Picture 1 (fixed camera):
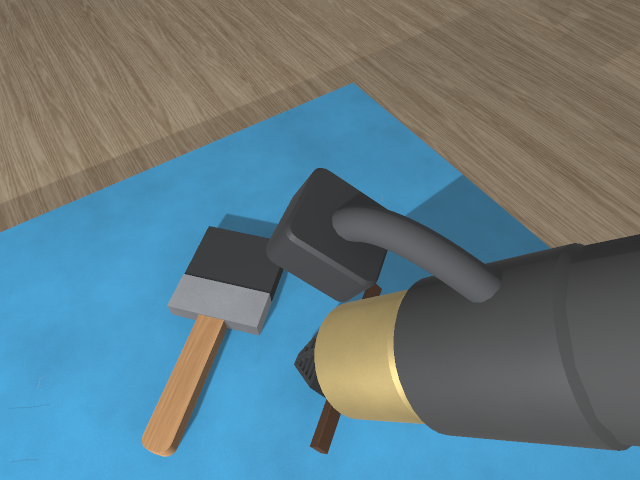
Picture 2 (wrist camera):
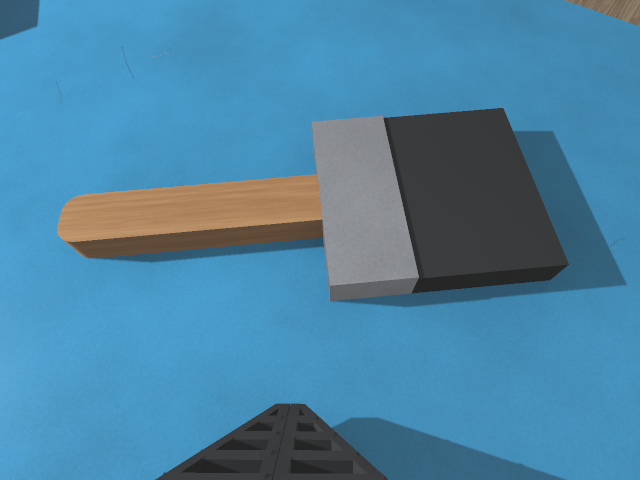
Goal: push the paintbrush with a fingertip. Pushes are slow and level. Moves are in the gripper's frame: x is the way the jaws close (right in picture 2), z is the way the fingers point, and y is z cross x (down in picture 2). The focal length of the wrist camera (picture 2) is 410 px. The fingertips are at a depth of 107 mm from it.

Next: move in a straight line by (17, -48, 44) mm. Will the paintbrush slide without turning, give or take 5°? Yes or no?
Yes
